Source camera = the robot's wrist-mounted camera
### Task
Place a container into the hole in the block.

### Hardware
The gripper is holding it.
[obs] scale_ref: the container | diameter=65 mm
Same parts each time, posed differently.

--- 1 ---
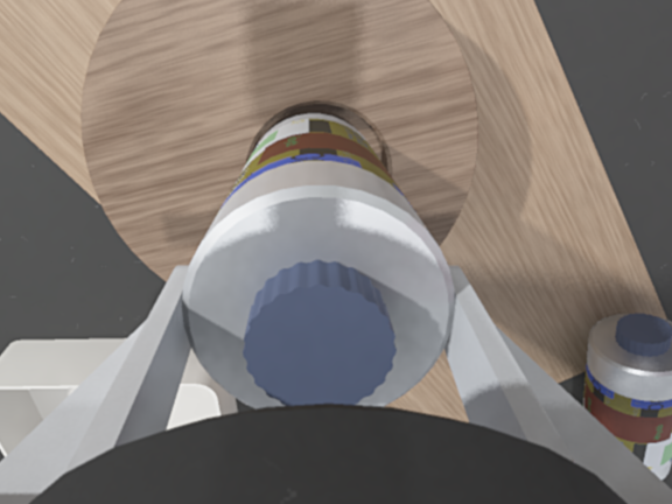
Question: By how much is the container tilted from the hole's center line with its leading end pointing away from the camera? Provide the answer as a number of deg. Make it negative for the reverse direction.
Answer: +7.3
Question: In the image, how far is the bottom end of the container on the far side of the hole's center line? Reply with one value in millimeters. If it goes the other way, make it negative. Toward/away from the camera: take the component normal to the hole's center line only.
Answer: -3.6
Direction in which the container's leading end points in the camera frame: [0.00, -0.43, 0.90]

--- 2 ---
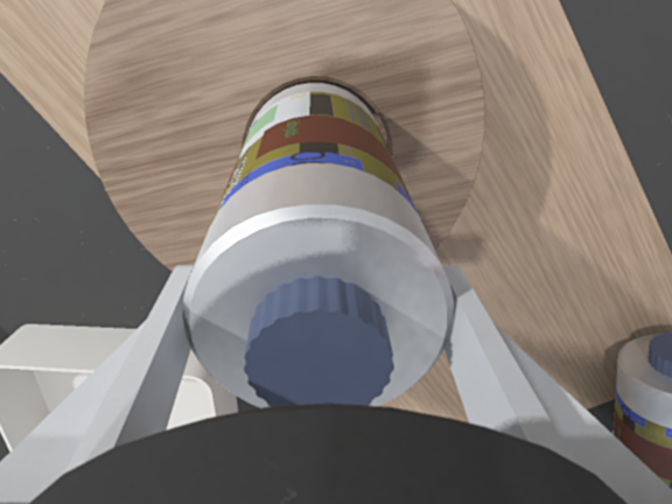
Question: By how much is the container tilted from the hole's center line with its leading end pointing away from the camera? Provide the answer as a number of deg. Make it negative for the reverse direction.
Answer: -1.7
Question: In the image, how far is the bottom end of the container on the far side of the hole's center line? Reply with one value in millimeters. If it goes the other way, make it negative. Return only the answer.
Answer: -5.4
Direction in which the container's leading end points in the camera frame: [0.00, -0.54, 0.84]

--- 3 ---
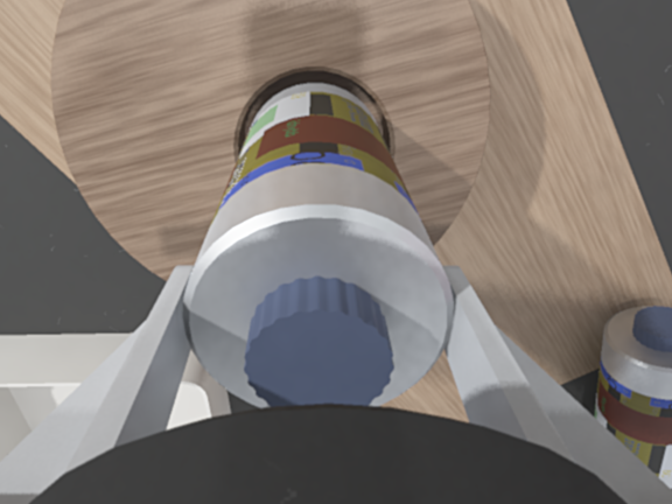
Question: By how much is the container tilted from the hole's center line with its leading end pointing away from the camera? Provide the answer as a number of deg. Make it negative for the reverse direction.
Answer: 0.0
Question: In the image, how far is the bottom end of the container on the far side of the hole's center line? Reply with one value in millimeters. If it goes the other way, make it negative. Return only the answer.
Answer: 0.0
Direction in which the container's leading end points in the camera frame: [0.00, -0.54, 0.84]

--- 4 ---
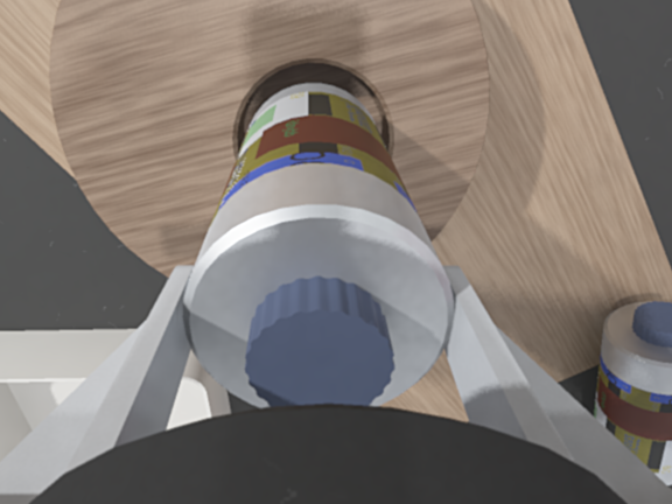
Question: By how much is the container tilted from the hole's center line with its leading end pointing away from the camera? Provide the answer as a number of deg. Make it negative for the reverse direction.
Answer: -0.1
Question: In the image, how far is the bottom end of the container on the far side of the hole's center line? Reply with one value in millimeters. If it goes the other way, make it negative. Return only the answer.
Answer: +3.0
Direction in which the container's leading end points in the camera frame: [-0.01, -0.54, 0.84]

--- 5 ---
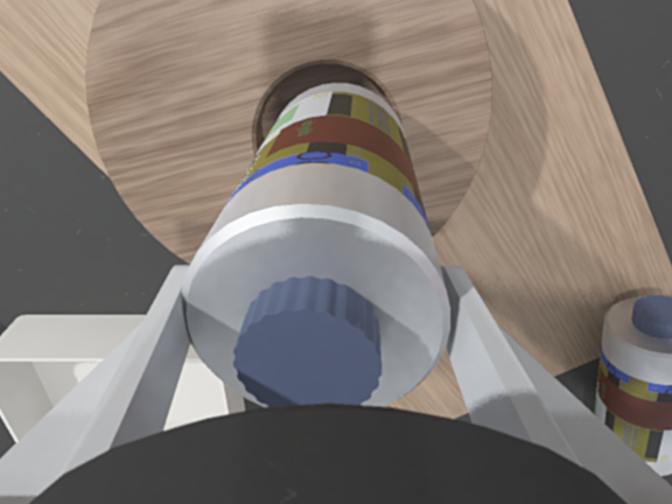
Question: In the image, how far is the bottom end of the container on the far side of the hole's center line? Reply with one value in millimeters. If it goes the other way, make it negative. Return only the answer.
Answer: +0.5
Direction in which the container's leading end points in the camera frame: [0.10, -0.54, 0.84]
